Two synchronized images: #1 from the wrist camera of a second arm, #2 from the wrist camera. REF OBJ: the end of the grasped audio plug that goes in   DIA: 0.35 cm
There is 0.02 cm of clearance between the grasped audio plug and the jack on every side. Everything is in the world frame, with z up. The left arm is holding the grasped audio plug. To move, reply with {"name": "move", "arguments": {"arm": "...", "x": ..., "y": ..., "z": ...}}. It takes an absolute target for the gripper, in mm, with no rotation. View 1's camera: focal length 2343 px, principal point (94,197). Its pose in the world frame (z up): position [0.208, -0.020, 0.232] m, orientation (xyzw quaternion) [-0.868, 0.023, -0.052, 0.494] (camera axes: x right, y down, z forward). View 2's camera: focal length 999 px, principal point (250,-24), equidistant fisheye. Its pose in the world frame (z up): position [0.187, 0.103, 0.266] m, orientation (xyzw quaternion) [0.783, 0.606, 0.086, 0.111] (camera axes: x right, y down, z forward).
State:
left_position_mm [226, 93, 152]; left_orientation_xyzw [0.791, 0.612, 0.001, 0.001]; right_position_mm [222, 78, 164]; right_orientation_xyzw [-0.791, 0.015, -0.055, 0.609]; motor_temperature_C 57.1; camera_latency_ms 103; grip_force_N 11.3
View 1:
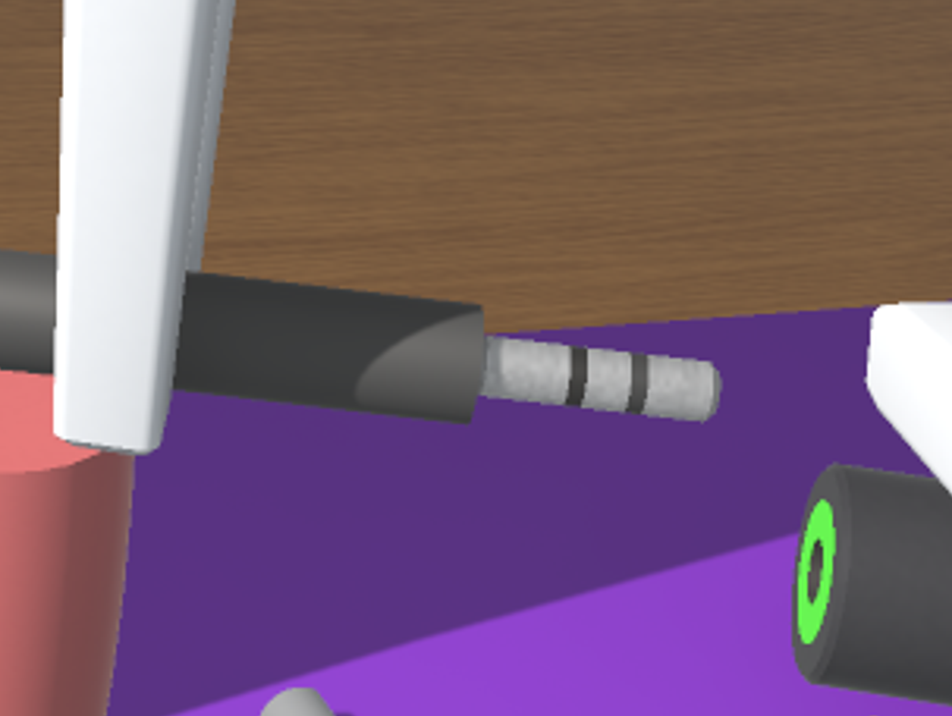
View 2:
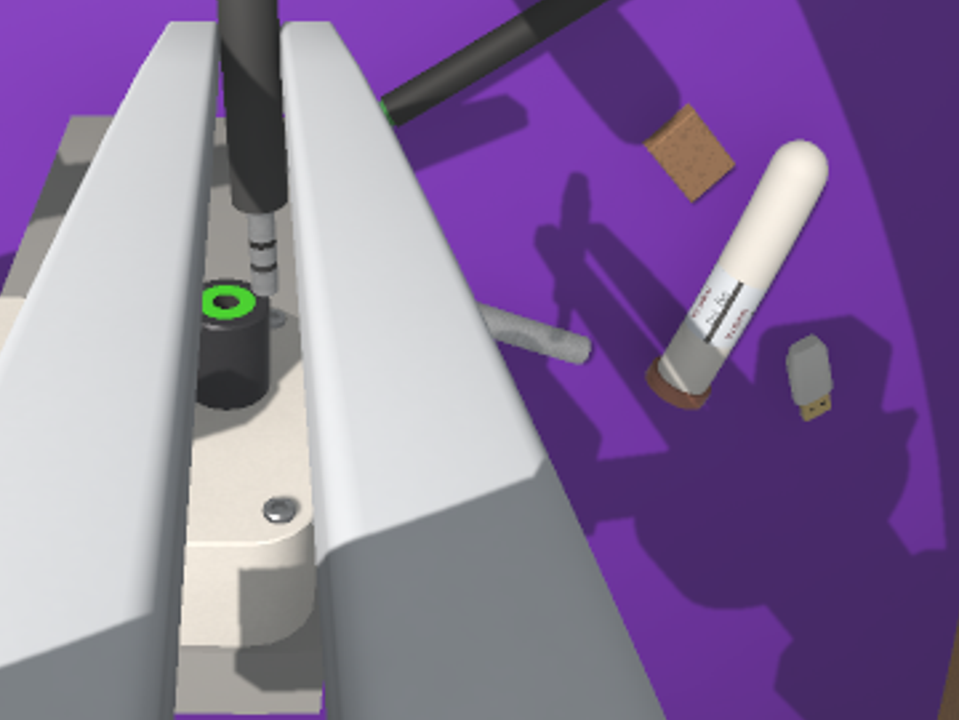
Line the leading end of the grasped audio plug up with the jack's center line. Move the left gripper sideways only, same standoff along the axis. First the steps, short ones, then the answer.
Now at [226, 93, 152]
Move by [-1, -5, -8]
x: 226 - 1 = 225
y: 93 - 5 = 88
z: 152 - 8 = 144
Final answer: {"name": "move", "arguments": {"arm": "left", "x": 225, "y": 88, "z": 144}}

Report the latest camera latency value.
103 ms
